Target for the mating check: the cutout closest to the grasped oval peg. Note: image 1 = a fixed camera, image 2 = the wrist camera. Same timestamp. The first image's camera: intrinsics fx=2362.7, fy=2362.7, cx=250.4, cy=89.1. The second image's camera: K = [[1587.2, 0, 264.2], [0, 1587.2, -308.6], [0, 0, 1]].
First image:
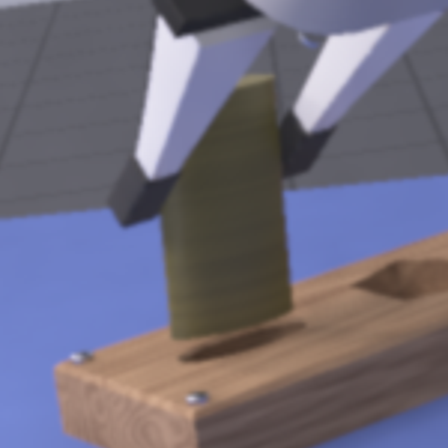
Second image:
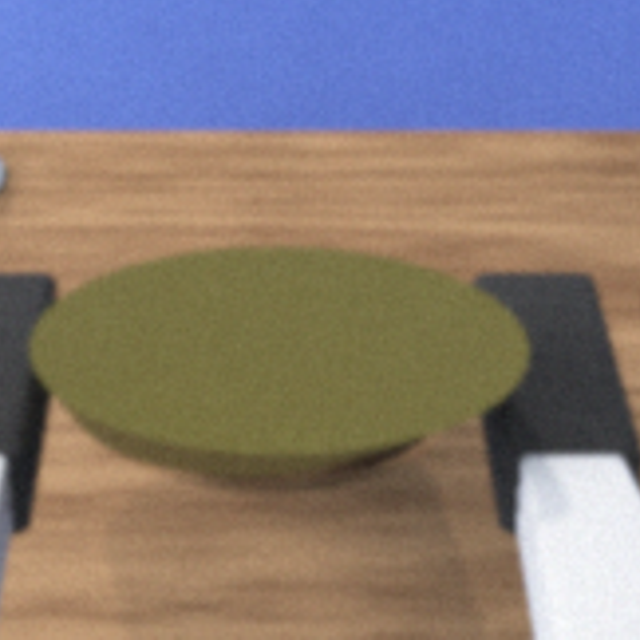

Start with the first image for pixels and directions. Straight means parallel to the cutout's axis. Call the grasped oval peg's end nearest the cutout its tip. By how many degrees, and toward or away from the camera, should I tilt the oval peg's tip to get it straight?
2 degrees, away from the camera.

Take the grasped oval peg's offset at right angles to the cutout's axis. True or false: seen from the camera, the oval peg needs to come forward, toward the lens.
False

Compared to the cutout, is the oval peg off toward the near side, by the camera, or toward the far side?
Toward the near side, 1.6 mm.

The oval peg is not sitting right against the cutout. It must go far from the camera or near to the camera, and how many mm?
Far from the camera, by 1.6 mm.

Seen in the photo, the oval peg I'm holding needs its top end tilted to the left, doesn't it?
Yes

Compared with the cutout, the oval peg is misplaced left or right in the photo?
Left

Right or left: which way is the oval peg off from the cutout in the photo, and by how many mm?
Left, 2.3 mm

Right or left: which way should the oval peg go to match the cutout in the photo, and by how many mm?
Right, 2.3 mm
